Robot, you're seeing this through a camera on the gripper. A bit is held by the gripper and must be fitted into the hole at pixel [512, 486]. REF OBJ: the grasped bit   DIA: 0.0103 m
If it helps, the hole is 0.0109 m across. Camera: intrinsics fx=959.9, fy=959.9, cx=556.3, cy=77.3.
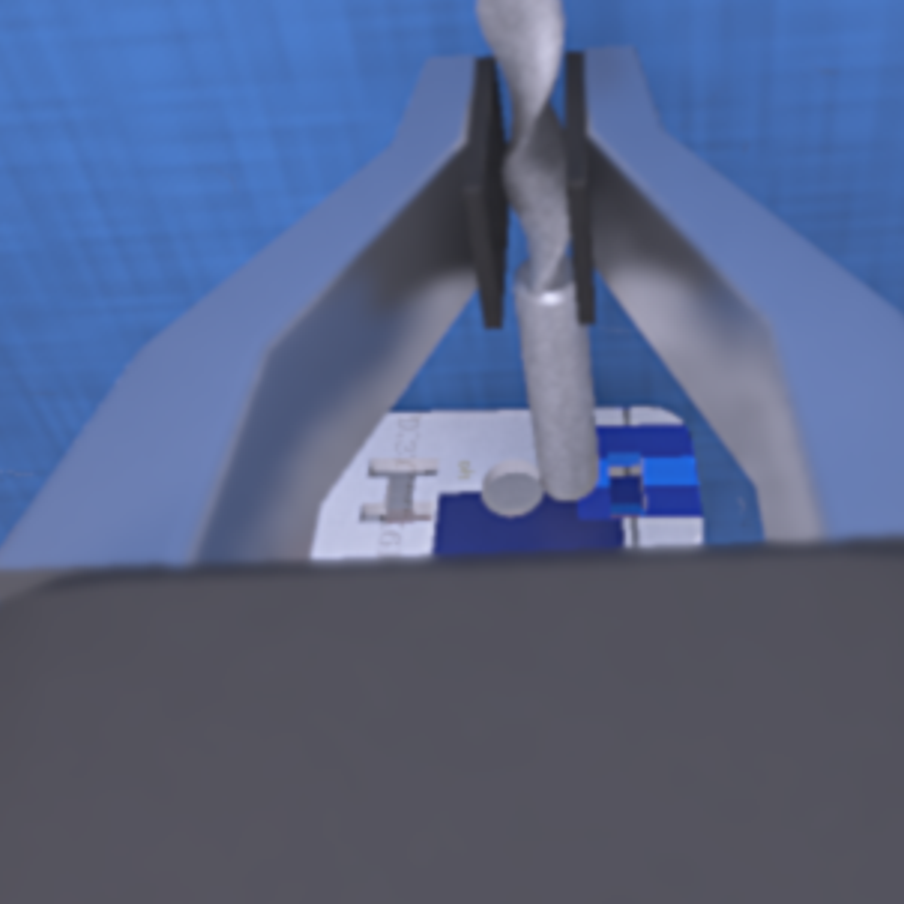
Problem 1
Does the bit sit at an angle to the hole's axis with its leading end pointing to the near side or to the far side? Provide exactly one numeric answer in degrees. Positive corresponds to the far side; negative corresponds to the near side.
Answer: 1
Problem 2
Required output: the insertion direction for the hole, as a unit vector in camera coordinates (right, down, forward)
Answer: [0.04, 0.85, 0.53]
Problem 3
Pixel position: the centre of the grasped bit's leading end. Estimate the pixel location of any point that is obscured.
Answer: (569, 476)
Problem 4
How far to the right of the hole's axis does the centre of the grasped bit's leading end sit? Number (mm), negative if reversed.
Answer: 9.8
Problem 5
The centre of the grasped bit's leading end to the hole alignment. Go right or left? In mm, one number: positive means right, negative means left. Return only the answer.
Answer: -9.8
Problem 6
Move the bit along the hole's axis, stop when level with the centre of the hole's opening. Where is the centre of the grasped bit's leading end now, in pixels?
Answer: (569, 483)
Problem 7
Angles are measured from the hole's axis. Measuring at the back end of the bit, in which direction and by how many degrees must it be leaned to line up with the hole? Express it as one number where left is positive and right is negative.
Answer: -2°
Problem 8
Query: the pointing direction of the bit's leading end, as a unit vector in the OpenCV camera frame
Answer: [0.07, 0.83, 0.55]
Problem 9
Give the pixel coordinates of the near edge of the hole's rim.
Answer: (514, 515)
